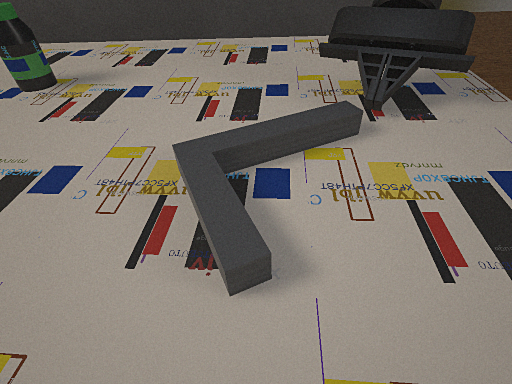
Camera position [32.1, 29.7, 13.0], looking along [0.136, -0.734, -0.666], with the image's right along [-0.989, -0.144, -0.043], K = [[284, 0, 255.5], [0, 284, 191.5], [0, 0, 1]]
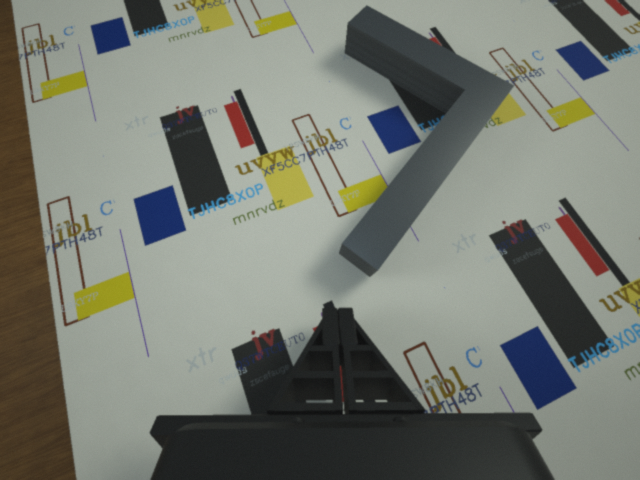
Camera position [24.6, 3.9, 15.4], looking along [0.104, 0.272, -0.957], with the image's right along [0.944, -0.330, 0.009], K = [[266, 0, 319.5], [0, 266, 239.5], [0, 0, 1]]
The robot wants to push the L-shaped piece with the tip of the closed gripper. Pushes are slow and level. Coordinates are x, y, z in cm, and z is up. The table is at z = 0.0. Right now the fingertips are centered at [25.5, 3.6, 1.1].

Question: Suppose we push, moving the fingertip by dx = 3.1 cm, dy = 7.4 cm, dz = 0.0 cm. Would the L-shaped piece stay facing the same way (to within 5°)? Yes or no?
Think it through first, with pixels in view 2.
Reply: The push goes from [336, 318] to [342, 181].
In view 2, it goes mostly up.
The center of mass is at [420, 122].
The push's line passes left of the center of mass.
Pushing up, left of the center of mass, turns it clockwise.
Answer: No

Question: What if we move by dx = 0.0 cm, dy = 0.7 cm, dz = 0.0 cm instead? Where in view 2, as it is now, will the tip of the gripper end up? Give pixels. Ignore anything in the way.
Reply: [332, 305]
